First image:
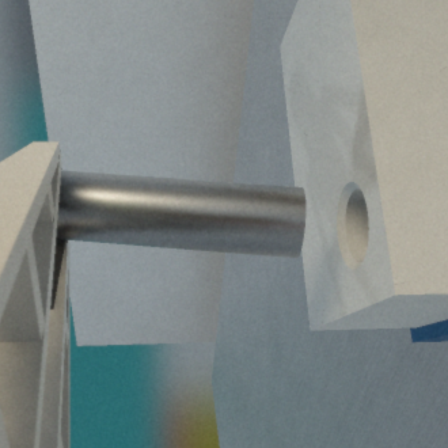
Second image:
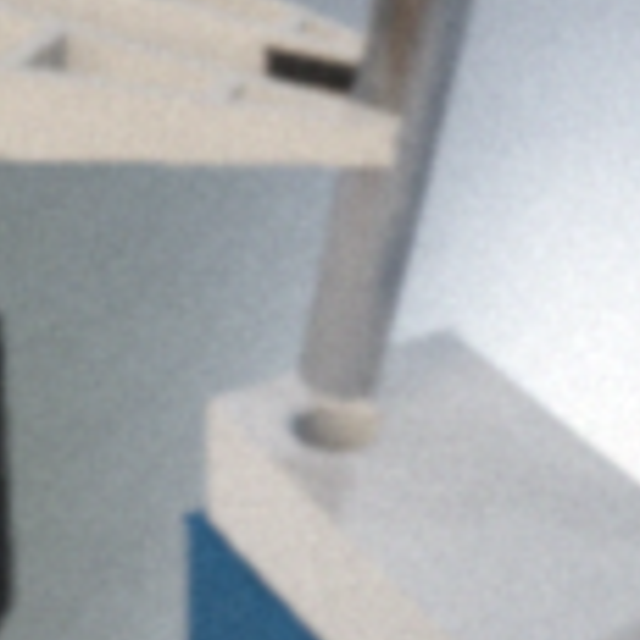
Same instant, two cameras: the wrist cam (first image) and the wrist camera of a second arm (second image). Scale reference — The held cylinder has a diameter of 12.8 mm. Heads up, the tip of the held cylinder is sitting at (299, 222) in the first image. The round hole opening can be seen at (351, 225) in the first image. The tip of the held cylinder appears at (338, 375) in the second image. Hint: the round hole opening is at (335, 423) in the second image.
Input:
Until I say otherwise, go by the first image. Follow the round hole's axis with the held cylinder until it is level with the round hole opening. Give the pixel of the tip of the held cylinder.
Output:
(352, 221)
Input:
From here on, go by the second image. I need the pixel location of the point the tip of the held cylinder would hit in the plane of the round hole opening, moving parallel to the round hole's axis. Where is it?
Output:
(335, 425)
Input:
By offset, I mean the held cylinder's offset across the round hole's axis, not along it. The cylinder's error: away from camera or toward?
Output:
Toward the camera.
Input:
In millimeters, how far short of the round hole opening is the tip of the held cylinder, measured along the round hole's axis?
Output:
10 mm
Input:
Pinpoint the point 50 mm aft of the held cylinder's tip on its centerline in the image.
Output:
(405, 79)
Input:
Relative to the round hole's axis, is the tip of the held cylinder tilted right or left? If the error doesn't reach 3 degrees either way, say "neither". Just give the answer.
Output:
Left
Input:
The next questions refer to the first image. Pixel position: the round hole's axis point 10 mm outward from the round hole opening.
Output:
(296, 226)
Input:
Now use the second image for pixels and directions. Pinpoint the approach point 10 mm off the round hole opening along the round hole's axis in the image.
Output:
(338, 370)
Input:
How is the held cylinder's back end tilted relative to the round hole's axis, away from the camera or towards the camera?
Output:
Towards
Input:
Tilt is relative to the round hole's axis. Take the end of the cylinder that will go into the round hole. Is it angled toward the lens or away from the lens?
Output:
Away from the lens
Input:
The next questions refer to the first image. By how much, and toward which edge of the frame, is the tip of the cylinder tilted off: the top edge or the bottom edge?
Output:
6° toward the bottom edge
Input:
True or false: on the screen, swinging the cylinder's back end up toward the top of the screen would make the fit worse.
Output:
True
